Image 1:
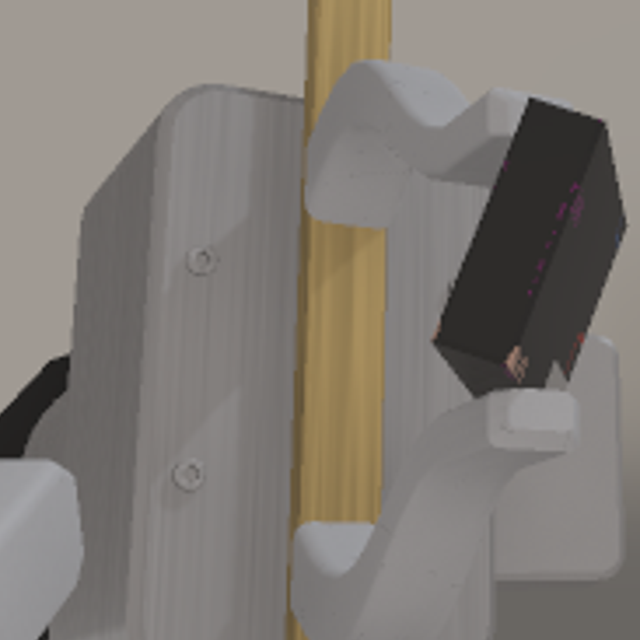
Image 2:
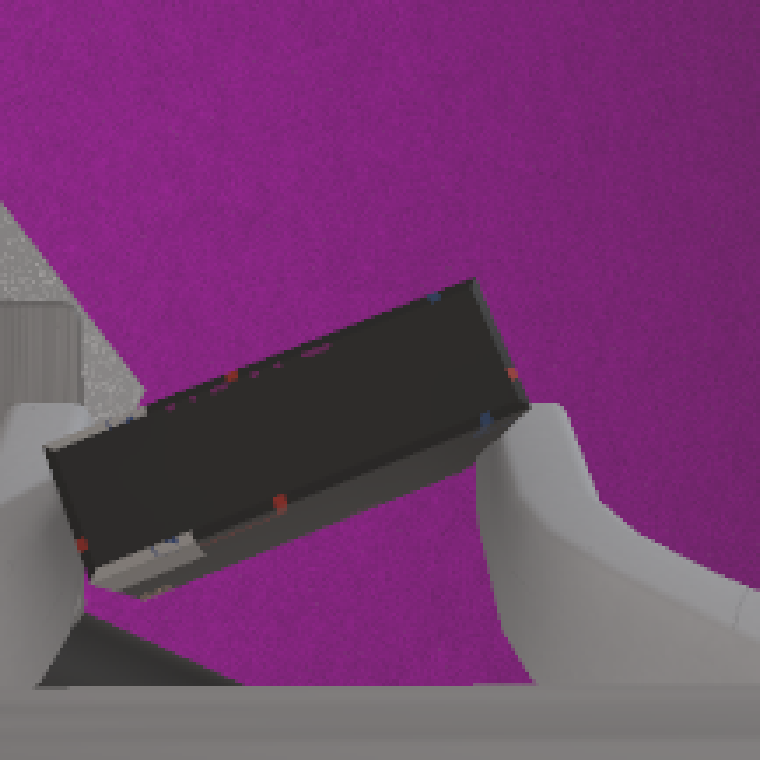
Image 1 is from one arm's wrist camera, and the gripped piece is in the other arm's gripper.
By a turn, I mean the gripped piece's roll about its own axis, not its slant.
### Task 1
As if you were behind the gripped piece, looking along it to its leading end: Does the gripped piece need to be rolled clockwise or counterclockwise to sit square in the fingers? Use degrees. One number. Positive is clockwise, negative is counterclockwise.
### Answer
21
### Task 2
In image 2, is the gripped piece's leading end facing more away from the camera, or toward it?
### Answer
away
